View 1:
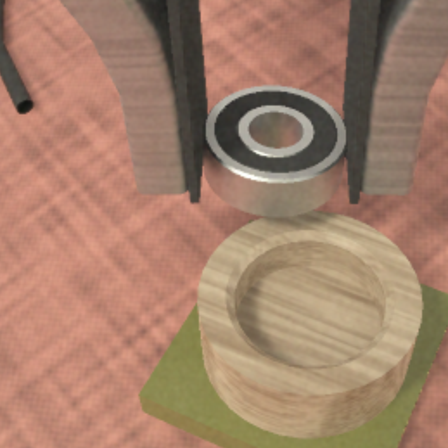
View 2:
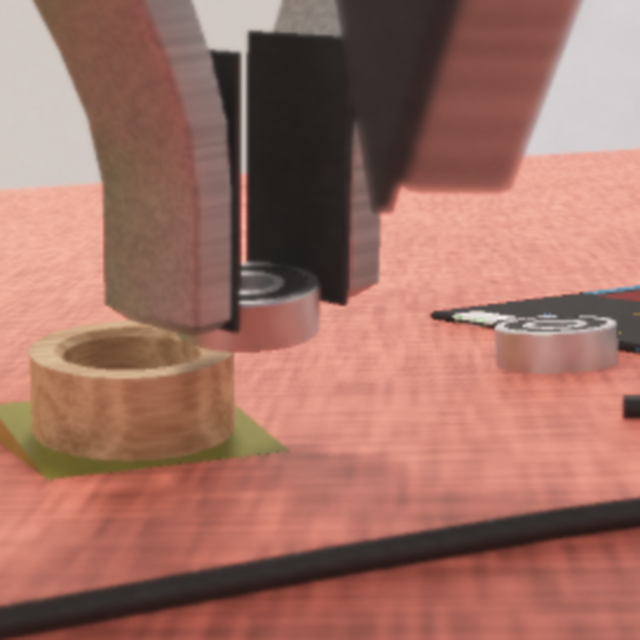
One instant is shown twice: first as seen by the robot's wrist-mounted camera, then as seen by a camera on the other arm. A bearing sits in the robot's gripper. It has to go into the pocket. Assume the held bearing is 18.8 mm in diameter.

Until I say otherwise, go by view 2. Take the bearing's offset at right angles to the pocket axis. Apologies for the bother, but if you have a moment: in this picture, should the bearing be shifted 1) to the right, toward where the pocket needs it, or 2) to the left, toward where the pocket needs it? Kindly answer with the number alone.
2
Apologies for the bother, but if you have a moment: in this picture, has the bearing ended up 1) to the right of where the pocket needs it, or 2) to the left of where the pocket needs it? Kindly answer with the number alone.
1
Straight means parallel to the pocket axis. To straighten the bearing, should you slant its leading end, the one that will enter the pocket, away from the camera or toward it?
toward
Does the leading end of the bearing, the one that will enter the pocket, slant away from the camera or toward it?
away
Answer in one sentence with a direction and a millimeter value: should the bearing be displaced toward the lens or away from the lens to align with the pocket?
It should be displaced 9.5 mm away from the lens.
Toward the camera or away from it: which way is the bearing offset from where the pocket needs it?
Toward
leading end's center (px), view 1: (273, 165)
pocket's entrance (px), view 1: (310, 295)
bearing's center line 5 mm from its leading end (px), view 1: (275, 138)
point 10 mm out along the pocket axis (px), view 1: (314, 246)
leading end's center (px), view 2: (247, 329)
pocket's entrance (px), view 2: (131, 347)
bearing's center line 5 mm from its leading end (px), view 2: (247, 293)
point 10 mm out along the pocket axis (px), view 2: (129, 278)
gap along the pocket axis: 5.1 mm
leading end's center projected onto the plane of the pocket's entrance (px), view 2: (247, 366)
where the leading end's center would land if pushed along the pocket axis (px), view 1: (272, 191)
